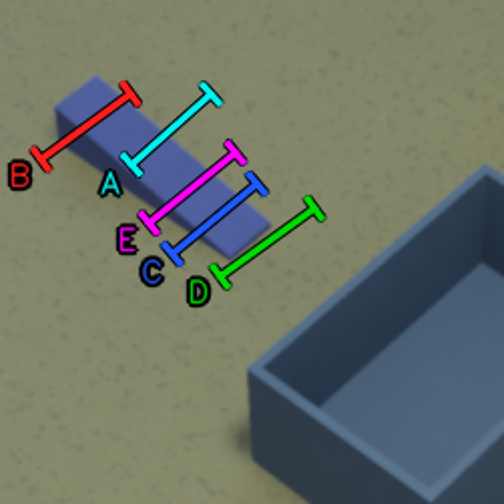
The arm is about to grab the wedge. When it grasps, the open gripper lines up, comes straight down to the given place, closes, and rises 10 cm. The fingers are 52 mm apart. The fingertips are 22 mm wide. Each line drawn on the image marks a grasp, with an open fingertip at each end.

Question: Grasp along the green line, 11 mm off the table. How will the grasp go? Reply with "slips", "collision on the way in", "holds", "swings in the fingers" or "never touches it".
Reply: never touches it
